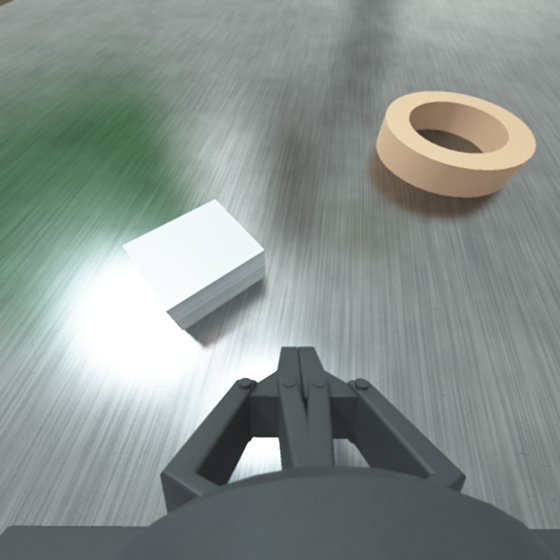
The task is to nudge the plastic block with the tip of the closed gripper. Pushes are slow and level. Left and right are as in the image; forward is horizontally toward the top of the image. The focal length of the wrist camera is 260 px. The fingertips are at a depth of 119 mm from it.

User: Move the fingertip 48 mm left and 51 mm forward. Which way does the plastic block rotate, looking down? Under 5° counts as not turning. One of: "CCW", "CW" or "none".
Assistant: none
